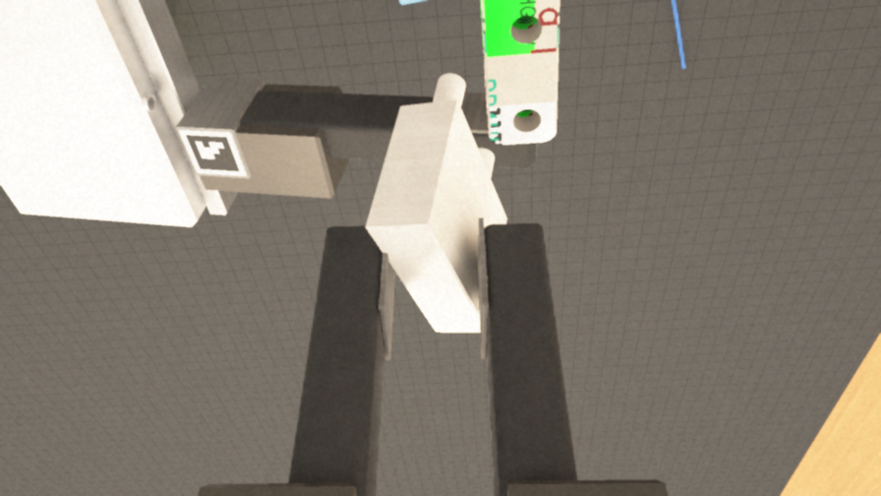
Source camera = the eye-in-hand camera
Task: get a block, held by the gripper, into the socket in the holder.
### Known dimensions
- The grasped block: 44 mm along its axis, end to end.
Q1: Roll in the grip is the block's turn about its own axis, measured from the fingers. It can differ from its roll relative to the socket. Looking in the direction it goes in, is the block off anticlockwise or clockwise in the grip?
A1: anticlockwise
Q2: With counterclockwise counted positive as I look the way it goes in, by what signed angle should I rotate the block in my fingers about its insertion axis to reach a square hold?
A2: -18°
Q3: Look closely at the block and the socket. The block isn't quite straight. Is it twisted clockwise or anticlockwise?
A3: anticlockwise
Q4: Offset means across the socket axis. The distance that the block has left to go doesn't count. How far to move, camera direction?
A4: 7.3 mm toward the camera.
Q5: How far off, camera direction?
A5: 7.3 mm too far from the camera.
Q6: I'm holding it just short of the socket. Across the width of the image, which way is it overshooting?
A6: To the left.
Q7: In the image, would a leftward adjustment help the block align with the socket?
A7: No
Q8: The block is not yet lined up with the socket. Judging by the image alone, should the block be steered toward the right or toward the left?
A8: Toward the right
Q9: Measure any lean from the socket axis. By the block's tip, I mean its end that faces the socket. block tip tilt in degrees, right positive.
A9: 12
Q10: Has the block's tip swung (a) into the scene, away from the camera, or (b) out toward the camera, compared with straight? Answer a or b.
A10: b
